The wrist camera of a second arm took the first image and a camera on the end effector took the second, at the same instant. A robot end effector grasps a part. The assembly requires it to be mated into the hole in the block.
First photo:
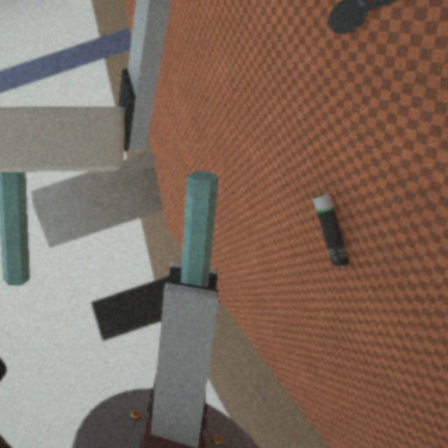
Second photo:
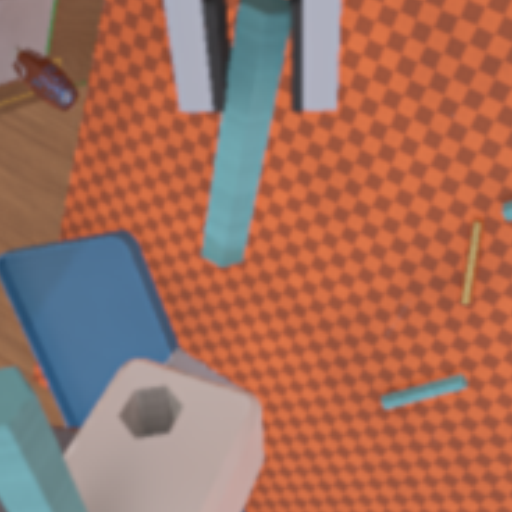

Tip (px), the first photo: (202, 175)
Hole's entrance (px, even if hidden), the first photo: (88, 166)
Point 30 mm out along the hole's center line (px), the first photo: (87, 256)
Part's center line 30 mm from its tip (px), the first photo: (196, 258)
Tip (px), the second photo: (222, 251)
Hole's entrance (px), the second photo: (151, 411)
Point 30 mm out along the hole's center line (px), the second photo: (120, 288)
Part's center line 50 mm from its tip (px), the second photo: (264, 14)
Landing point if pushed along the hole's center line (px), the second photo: (223, 261)
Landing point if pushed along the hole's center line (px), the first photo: (203, 166)

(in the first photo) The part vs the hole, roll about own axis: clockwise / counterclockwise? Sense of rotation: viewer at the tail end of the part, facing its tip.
Counterclockwise

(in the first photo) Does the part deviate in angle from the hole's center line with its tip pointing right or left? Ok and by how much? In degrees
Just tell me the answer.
Left, 2°

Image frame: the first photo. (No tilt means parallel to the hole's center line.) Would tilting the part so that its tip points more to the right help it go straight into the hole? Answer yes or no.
yes

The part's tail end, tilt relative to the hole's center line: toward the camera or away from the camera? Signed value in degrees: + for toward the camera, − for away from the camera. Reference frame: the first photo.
-11

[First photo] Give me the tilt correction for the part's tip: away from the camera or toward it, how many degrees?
Away from the camera, 11°
